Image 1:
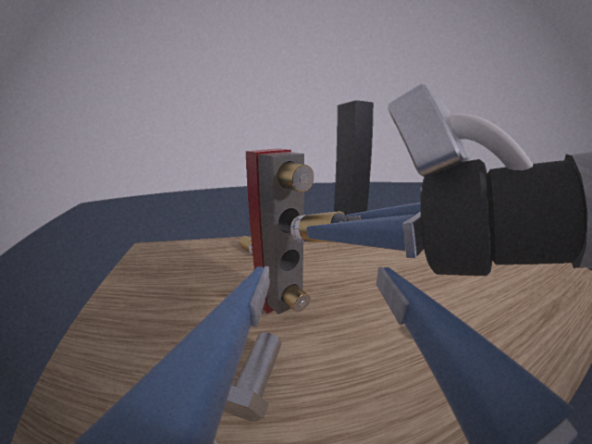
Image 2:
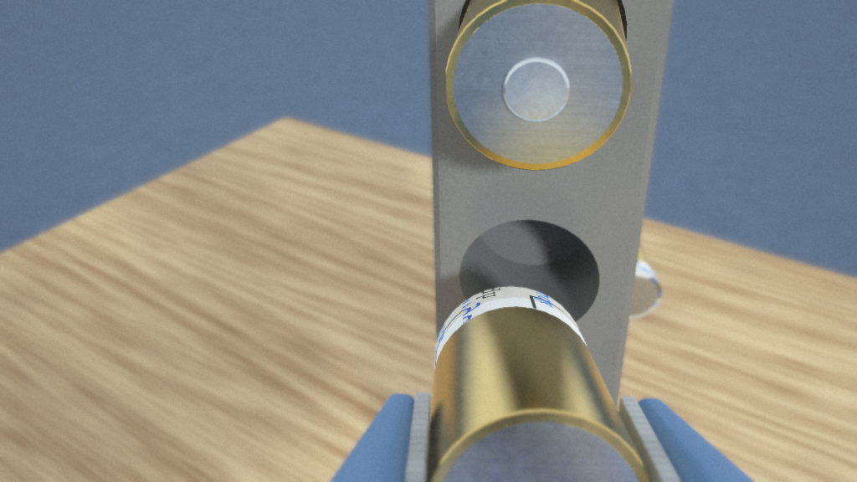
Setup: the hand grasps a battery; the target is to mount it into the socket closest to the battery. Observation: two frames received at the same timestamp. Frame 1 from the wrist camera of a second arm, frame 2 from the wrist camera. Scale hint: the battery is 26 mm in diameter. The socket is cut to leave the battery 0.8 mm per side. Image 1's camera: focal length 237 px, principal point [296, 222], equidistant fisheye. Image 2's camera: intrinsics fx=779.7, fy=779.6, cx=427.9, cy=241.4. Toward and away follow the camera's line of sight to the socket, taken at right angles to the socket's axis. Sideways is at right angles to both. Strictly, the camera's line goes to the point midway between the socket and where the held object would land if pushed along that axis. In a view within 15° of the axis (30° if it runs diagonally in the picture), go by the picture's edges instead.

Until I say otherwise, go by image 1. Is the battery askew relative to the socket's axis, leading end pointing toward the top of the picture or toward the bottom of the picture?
down
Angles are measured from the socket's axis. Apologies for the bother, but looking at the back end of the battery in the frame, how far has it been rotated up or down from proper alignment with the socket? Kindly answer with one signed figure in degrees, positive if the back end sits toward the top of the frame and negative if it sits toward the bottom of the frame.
+20°
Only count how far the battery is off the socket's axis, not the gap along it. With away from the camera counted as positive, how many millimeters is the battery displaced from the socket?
-1.4 mm
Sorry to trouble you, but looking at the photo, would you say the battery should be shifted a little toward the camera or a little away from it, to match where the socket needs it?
away
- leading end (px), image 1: [300, 228]
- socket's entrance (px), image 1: [289, 220]
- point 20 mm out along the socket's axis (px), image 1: [300, 226]
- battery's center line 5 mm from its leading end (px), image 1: [304, 228]
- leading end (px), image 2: [509, 357]
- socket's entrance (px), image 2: [528, 279]
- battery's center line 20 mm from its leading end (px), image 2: [518, 405]
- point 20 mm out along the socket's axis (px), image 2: [523, 343]
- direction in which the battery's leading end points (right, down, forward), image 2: [0.03, -0.22, 0.98]
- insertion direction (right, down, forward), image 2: [0.15, -0.53, 0.84]
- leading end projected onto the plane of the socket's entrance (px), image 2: [516, 282]
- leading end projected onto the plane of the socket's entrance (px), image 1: [287, 221]
